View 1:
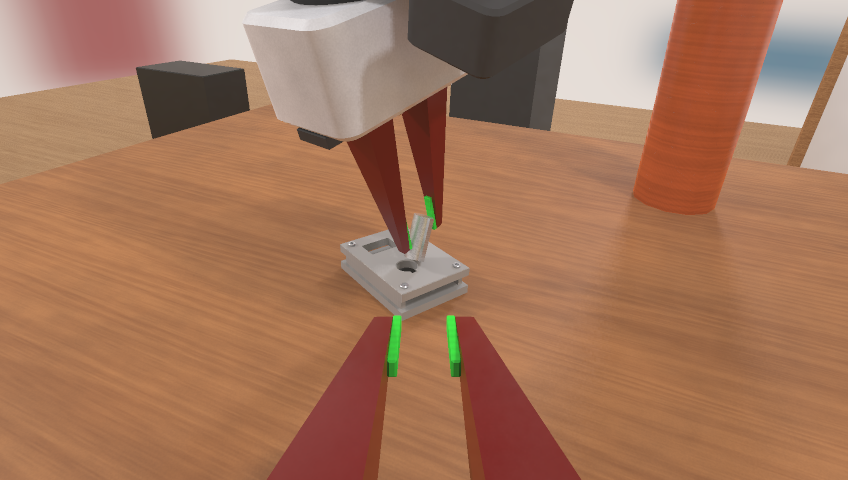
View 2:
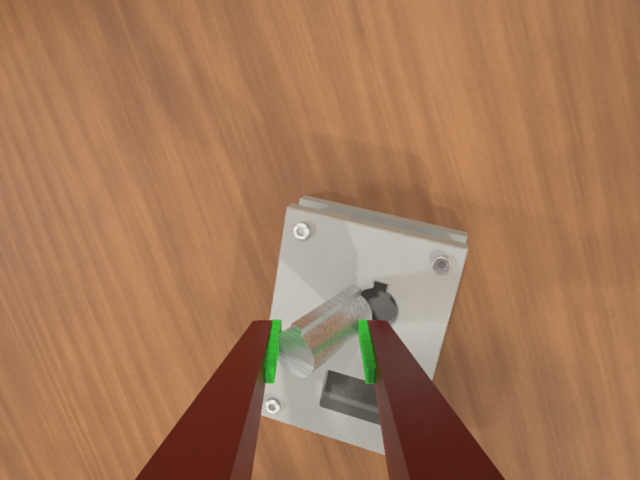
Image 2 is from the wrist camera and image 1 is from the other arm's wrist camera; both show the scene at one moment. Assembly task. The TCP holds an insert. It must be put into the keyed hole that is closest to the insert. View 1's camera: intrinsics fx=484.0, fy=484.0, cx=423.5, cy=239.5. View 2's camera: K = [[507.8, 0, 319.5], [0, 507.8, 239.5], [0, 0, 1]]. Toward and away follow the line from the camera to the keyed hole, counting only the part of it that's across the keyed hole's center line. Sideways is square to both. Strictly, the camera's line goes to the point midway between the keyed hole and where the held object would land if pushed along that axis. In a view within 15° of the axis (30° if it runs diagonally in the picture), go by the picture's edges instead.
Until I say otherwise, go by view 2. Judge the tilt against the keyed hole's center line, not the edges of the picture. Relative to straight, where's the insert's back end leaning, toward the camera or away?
It's leaning away from the camera.
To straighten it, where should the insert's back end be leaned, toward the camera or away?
It should be leaned toward the camera.
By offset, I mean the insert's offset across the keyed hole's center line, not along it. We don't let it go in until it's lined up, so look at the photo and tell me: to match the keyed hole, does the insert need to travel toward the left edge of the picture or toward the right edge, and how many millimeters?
Toward the right edge, 5.1 mm
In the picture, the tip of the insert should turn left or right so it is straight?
left
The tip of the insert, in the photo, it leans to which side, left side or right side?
right
